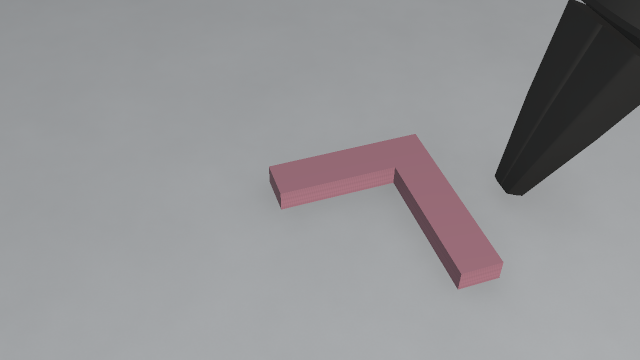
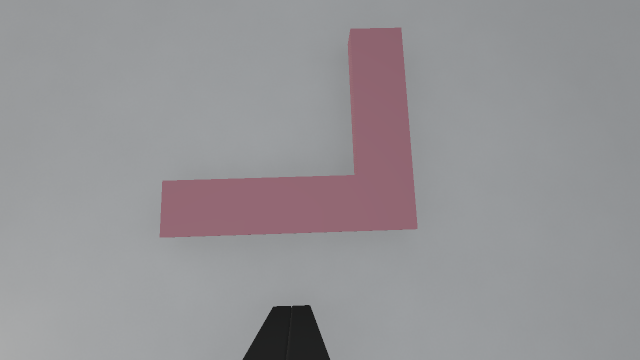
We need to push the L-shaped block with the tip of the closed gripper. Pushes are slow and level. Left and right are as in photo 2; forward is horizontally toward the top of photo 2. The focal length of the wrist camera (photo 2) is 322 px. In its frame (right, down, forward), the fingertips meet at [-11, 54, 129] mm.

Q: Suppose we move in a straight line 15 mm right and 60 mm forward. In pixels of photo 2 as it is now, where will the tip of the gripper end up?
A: [328, 167]

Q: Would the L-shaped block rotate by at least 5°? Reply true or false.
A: false
